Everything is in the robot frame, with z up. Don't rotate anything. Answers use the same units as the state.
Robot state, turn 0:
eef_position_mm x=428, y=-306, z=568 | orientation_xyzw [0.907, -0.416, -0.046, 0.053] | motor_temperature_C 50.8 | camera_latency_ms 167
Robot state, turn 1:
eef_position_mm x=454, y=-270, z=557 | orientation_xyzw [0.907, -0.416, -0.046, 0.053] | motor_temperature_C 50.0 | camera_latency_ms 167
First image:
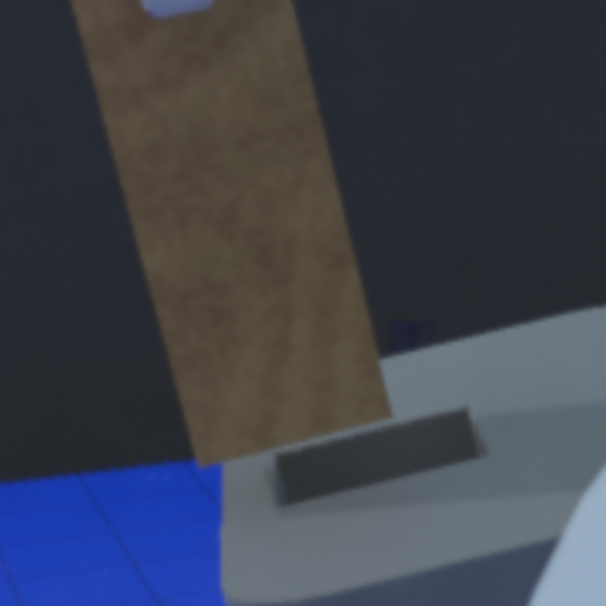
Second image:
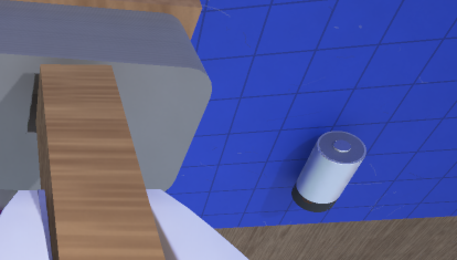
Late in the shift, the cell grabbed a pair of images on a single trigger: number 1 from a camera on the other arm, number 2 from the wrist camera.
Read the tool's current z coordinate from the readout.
557
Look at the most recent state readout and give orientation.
[0.907, -0.416, -0.046, 0.053]
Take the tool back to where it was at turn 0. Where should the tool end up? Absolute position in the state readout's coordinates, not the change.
x=428, y=-306, z=568
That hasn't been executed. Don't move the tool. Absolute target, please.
x=454, y=-270, z=557
